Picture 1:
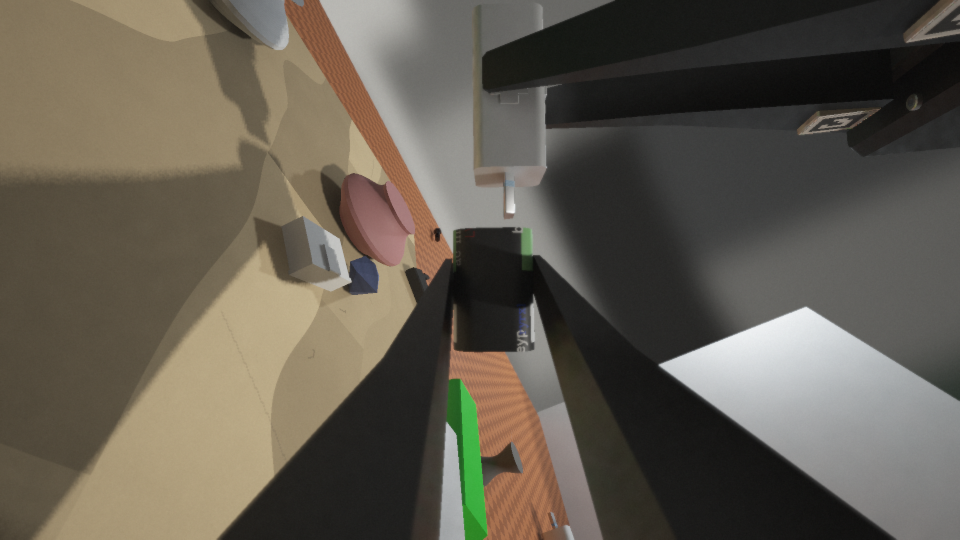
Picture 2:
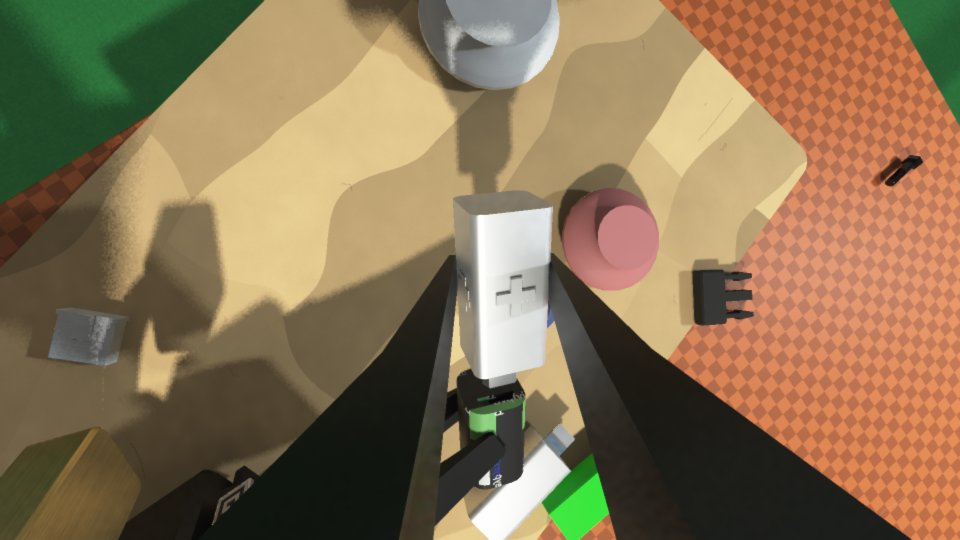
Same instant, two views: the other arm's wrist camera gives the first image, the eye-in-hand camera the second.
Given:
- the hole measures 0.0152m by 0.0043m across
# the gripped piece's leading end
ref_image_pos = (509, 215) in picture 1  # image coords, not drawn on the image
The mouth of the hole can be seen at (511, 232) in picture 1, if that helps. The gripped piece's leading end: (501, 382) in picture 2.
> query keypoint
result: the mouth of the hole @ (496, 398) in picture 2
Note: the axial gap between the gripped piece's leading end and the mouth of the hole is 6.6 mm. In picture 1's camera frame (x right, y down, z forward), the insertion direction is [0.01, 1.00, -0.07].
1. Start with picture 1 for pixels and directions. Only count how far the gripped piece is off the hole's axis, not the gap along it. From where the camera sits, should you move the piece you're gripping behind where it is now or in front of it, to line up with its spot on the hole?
In front

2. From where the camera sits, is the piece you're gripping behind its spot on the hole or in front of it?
Behind

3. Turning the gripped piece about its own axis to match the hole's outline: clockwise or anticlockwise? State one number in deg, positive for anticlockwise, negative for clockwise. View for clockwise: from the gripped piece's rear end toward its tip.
-1

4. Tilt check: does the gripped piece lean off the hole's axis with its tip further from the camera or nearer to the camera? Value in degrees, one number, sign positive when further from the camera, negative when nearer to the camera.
0

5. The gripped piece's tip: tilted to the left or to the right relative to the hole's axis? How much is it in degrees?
0°

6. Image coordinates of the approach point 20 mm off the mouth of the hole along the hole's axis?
(510, 178)

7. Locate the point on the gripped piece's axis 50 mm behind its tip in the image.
(507, 85)

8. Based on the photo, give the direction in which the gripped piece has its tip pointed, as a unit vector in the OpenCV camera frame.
[0.01, 1.00, -0.07]

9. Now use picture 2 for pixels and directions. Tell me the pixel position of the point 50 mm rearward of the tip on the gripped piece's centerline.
(500, 265)

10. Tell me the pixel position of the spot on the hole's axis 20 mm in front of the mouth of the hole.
(496, 356)

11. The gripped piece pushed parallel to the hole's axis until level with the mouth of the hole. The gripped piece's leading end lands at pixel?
(501, 395)

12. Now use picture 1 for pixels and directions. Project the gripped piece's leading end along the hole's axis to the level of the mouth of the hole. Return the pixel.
(509, 233)

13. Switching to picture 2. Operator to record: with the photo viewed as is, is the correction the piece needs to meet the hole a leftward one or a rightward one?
Leftward

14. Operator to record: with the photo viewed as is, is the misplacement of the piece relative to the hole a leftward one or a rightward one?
Rightward
